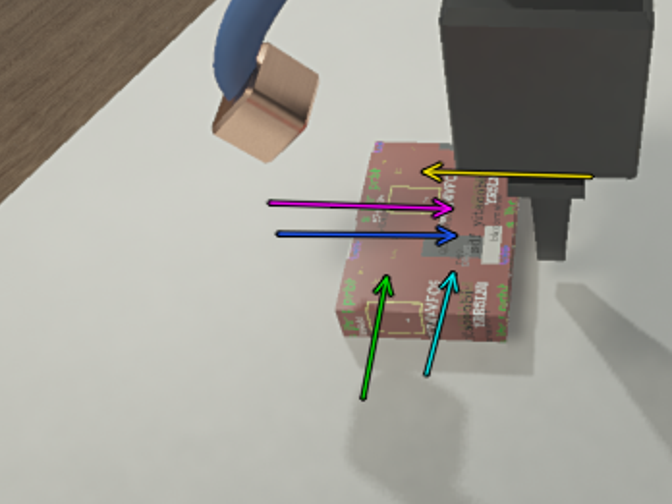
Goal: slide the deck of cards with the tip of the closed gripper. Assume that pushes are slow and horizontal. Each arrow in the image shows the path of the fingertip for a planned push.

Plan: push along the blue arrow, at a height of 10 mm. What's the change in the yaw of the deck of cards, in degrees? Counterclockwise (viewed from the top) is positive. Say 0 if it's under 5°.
0

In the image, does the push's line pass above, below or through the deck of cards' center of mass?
Through it

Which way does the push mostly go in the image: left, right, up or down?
right
